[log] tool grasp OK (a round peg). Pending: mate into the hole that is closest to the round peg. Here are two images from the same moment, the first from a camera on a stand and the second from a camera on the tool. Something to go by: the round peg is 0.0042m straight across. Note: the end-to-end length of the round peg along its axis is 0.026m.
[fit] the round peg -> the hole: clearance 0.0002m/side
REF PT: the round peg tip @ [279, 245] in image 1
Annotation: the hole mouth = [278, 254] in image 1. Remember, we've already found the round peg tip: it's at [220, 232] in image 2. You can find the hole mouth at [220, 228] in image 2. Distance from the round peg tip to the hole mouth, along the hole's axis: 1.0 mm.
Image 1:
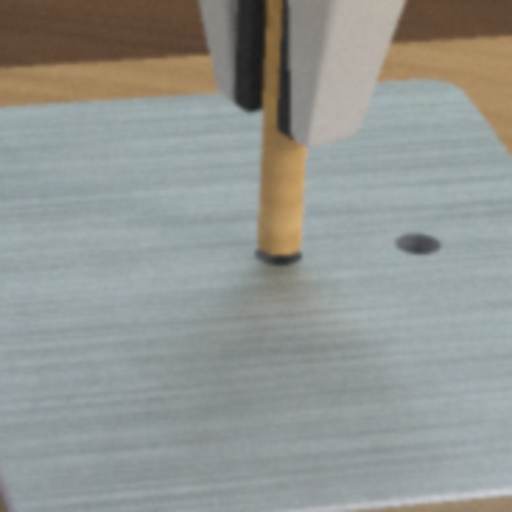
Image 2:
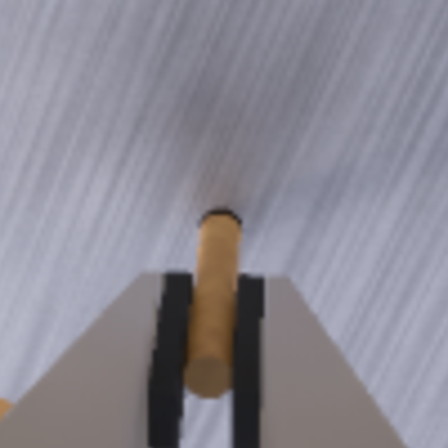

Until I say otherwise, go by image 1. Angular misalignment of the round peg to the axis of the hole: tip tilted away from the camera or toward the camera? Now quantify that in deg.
0.0 deg
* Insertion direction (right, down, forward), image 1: [-0.05, 0.83, 0.55]
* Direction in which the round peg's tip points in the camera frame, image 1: [-0.05, 0.83, 0.55]
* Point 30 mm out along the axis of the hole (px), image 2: [206, 395]
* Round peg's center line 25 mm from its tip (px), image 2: [208, 369]
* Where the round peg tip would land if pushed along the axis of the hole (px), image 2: [220, 228]
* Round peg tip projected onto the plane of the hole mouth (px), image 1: [278, 254]
